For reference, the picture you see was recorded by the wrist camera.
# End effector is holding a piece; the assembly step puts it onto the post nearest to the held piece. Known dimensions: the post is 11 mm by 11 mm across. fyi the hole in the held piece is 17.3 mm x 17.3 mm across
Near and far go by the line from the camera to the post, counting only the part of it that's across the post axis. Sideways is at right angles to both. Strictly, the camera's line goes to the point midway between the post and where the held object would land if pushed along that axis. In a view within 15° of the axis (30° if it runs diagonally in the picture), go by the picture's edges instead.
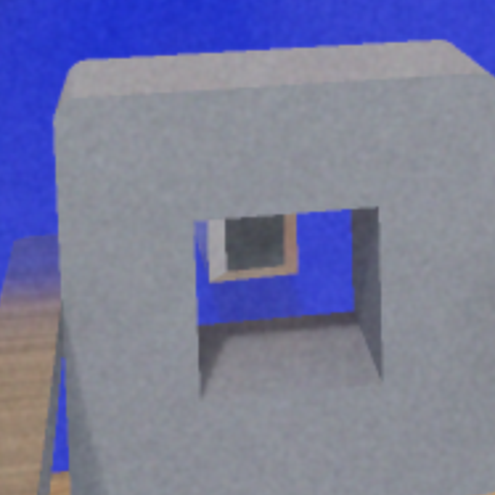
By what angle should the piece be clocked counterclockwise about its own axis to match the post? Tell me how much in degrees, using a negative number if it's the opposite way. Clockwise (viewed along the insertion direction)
-1

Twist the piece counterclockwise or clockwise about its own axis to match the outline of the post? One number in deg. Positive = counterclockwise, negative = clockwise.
-1

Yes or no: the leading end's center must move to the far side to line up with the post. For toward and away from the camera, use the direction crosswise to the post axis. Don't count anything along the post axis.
yes

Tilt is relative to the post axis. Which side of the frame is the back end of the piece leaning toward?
Left

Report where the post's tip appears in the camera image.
(255, 239)

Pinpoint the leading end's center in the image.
(272, 240)

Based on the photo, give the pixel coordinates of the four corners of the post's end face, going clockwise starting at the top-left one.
(224, 212), (283, 207), (285, 265), (226, 271)

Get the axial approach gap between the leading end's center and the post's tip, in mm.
13.8 mm

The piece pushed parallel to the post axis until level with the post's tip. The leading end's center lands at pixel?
(252, 199)

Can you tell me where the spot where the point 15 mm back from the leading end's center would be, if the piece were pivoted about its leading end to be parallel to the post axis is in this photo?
(299, 297)
